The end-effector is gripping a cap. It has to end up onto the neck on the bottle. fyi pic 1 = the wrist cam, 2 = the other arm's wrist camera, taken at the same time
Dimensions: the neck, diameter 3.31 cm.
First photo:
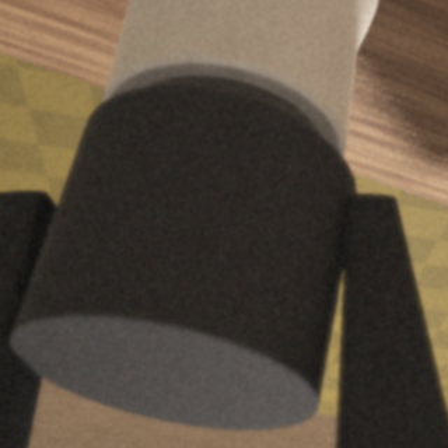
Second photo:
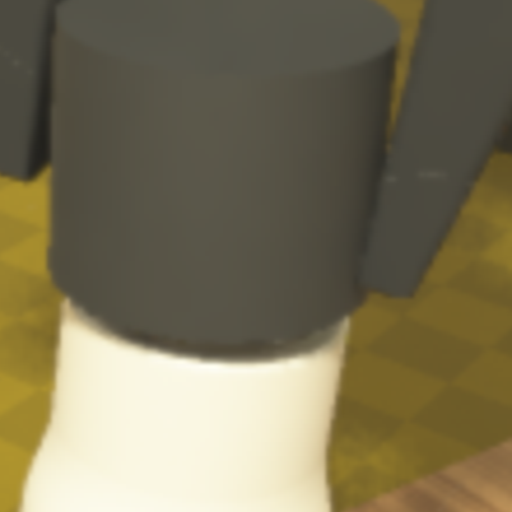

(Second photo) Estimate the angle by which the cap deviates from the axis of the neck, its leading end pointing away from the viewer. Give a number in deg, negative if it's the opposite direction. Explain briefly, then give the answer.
Leading end at (208, 270)
30 mm back along its center line: (226, 20)
If it were straight, that would be at (243, 23)
The difference has a component of 1.3 px away from the viewer
At about 3.07 px/mm, that's 1.3 / 3.07 = 0.4 mm
Its back end leans asin(0.4 / 30) = 1° that way, so its leading end points toward the viewer
Answer: -1
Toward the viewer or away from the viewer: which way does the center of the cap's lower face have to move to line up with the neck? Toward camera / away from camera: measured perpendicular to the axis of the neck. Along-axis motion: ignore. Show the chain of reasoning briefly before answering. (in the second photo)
The second photo: leading end at (208, 270), neck at (207, 296)
The first photo: leading end at (222, 171), neck at (224, 140)
Let g be the gap along the axis, d the offset away from the second photo's camera, and s the offset to the right in the second photo
s ≈ -0.4 mm
In the second photo it looks 2.9 mm out along the axis: 0.89 g + 0.45 d = 2.9
In the first photo it looks 4.3 mm out along the axis: 0.83 g - 0.48 d - 0.28 s = 4.3
Solving: g = 4.1 mm, d = -1.6 mm
Answer: away
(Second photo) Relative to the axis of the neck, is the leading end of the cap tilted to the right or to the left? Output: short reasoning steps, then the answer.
Leading end at (208, 270)
30 mm back along its center line: (226, 20)
If it were straight, that would be at (243, 23)
The difference has a component of 17.2 px to the left
At about 9.3 px/mm, that's 17.2 / 9.3 = 1.8 mm
Its back end leans asin(1.8 / 30) = 3° that way, so its leading end points to the right
Answer: right
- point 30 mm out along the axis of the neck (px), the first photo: (186, 342)
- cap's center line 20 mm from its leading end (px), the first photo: (188, 303)
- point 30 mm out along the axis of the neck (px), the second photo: (242, 54)
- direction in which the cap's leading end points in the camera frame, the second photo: [-0.02, 0.90, 0.44]
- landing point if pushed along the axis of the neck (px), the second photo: (203, 301)
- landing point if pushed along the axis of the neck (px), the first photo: (227, 147)
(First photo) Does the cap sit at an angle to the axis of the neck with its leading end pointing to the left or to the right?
right
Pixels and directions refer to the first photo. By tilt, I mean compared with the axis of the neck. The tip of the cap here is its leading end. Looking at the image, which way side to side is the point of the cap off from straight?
Right
